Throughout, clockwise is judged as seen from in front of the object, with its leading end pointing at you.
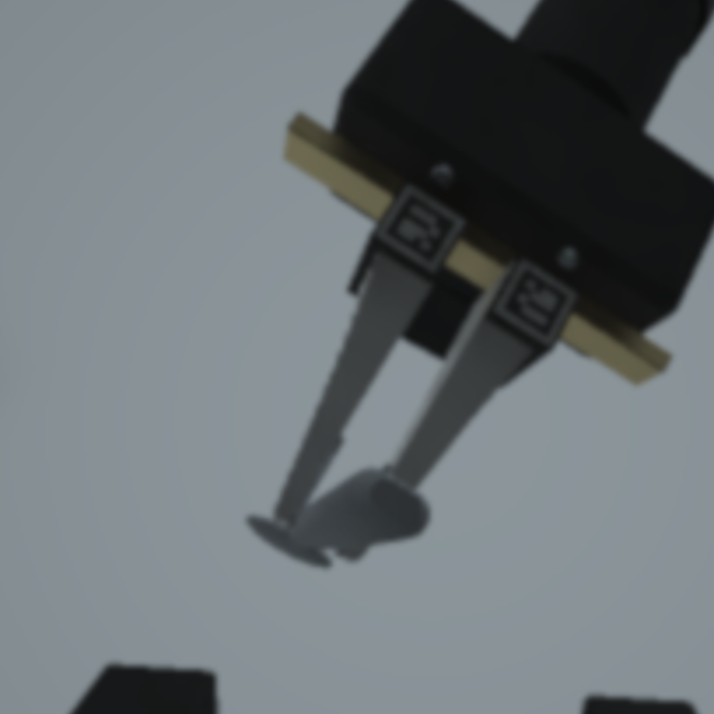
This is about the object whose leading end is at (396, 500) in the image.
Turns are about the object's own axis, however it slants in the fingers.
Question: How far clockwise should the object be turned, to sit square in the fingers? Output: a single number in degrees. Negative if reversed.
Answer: 0
